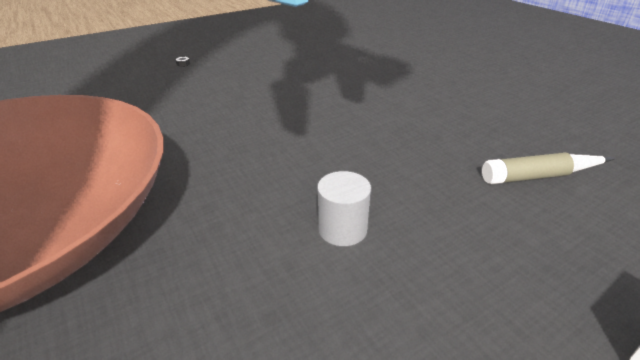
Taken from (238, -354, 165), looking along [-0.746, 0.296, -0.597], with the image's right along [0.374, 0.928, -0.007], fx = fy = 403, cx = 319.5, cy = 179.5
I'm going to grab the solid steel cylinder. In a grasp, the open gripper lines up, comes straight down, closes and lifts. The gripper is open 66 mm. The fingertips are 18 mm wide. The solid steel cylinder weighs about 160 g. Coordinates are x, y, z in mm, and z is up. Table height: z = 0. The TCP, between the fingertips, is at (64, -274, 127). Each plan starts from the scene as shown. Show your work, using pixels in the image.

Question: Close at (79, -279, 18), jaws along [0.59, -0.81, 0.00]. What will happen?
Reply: Open fingertips: (307, 238) and (366, 173)
Their height above the table: 18 mm
Way in: clear.
The fingers overlap it by 13 mm from their tips.
Width at the pads: 28 mm
Once gripped, the pads press on it head-on.
Weight: about 160 g
Center of mass: (343, 208), 3 mm horizontally from the middle of where it's gripped
The pads can hold that.
Answer: It's held firmly, and lifts cleanly.

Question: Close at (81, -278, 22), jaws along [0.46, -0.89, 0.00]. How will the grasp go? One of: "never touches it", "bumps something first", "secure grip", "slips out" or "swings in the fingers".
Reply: Open fingertips: (302, 229) and (375, 172)
Their height above the table: 22 mm
Way in: clear.
The fingers overlap it by 9 mm from their tips.
Width at the pads: 28 mm
Once gripped, the pads press on it head-on.
Weight: about 160 g
Center of mass: (343, 208), 1 mm horizontally from the middle of where it's gripped
The pads can hold that.
Answer: secure grip

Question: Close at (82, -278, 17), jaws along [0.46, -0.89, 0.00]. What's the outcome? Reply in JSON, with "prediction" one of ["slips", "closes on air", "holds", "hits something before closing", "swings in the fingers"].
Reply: Open fingertips: (304, 238) and (376, 180)
Their height above the table: 17 mm
Way in: clear.
The fingers overlap it by 14 mm from their tips.
Width at the pads: 28 mm
Once gripped, the pads press on it head-on.
Weight: about 160 g
Center of mass: (343, 208), 0 mm horizontally from the middle of where it's gripped
The pads can hold that.
Answer: {"prediction": "holds"}

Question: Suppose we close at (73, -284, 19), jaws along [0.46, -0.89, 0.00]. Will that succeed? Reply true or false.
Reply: Open fingertips: (287, 227) and (361, 171)
Their height above the table: 19 mm
Way in: clear.
The fingers overlap it by 12 mm from their tips.
Width at the pads: 28 mm
Once gripped, the pads press on it head-on.
Weight: about 160 g
Center of mass: (343, 208), 9 mm horizontally from the middle of where it's gripped
The pads can hold that.
Answer: true
